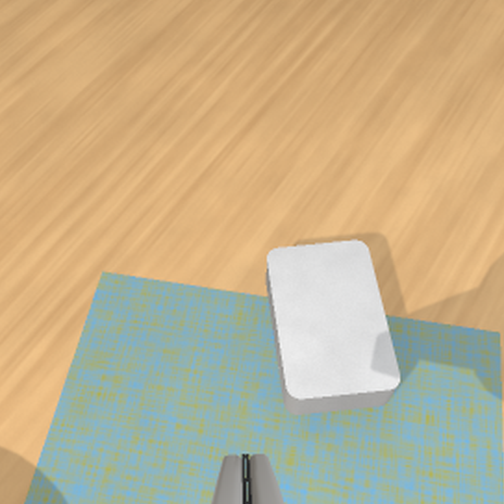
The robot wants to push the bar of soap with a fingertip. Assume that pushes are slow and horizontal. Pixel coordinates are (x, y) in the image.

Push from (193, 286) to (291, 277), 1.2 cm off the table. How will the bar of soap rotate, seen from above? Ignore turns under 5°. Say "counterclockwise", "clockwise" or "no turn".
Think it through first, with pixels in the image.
In the image, it goes mostly right.
The center of mass is at (327, 324).
The push's line passes above the center of mass.
Pushing right, above the center of mass, turns it clockwise.
Answer: clockwise
